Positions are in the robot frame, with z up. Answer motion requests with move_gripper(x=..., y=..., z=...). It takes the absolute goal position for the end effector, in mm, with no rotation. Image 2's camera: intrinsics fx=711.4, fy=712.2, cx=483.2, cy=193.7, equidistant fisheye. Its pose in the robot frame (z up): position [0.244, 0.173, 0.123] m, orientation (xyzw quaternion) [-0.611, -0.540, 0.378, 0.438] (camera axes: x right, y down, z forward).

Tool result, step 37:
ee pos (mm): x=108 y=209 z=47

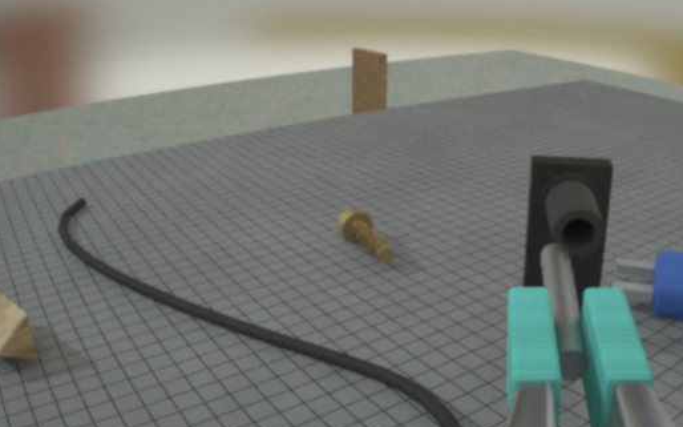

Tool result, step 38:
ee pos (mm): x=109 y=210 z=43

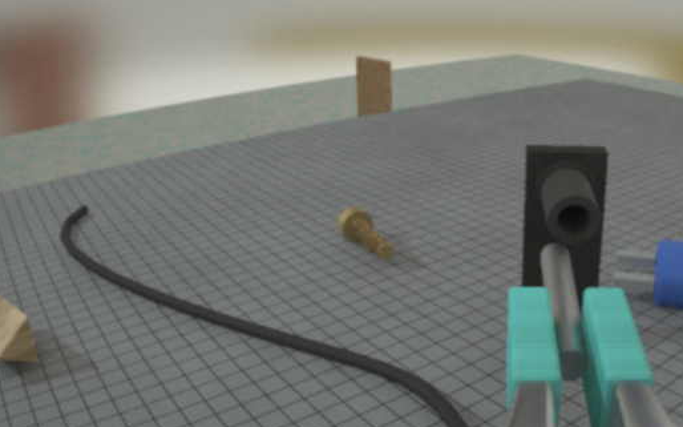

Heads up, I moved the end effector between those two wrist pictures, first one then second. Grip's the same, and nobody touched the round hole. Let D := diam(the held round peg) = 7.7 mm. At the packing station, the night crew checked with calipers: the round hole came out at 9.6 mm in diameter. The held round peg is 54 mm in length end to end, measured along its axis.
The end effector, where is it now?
x=109 y=210 z=43

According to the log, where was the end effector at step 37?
x=108 y=209 z=47
